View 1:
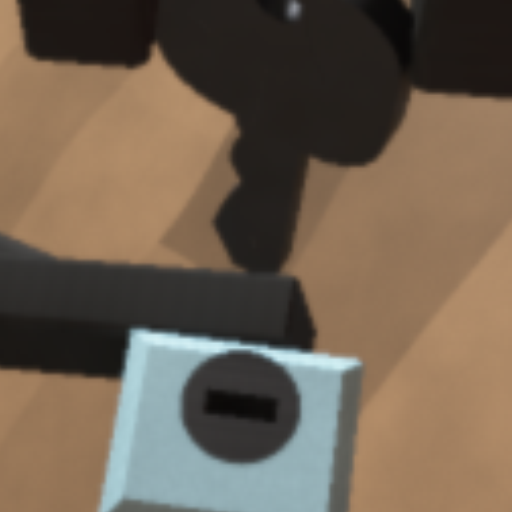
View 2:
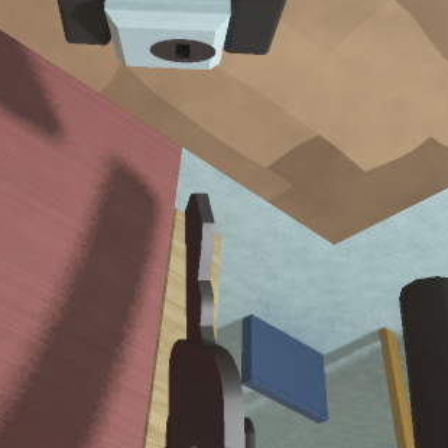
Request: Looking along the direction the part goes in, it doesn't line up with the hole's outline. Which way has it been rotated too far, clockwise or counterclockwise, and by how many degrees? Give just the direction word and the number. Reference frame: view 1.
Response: clockwise 24
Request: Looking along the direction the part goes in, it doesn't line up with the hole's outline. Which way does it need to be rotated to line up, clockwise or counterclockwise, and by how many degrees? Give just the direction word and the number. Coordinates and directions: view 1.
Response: counterclockwise 24
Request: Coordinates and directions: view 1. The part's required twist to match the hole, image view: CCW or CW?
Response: CCW
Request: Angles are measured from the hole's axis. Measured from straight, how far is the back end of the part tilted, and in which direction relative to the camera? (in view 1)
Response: 3°, away from the camera
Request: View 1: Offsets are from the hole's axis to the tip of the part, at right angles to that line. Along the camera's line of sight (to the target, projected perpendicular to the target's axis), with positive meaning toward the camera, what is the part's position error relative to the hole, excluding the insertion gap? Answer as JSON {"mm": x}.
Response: {"mm": -4.4}
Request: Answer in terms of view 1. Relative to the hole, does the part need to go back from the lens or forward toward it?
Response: Forward toward the lens, 4.4 mm.
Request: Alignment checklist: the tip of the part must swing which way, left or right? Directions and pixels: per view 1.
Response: right
